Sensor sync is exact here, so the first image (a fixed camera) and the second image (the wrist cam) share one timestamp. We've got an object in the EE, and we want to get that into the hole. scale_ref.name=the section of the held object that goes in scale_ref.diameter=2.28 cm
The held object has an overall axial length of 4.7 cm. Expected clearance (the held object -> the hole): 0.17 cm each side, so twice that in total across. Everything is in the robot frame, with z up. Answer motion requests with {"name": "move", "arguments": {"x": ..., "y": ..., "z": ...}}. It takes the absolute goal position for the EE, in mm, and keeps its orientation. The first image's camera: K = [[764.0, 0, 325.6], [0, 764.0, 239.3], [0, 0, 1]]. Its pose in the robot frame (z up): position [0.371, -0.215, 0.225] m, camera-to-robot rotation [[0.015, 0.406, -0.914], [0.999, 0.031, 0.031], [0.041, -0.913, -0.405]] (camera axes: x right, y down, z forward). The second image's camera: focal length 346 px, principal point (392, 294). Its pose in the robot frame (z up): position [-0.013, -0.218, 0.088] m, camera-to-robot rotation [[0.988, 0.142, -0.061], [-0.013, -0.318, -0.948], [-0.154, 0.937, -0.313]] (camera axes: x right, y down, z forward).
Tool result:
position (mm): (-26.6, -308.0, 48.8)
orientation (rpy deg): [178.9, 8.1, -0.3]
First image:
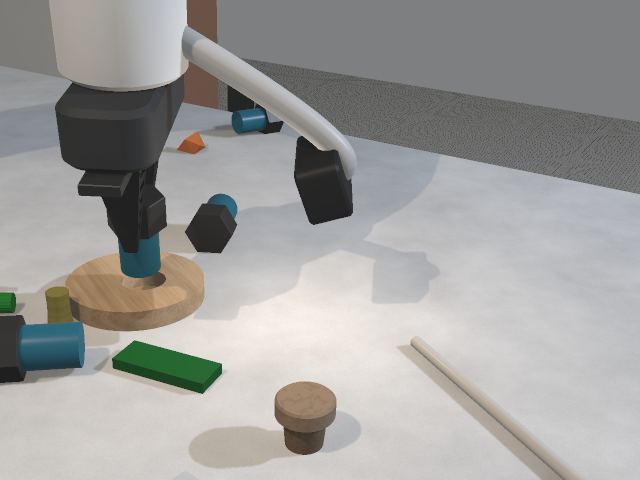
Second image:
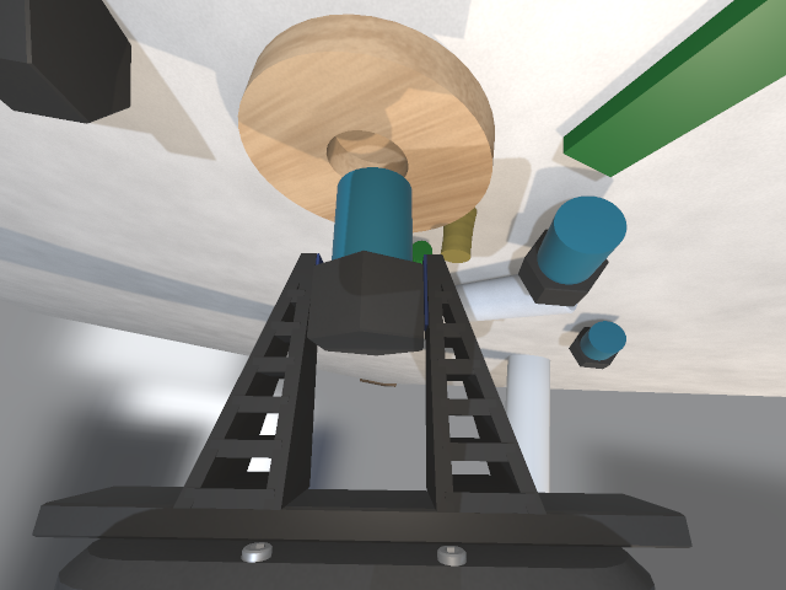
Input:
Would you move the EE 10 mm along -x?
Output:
{"name": "move", "arguments": {"x": -36.6, "y": -308.0, "z": 48.8}}
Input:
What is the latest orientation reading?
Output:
[178.9, 8.1, -0.3]
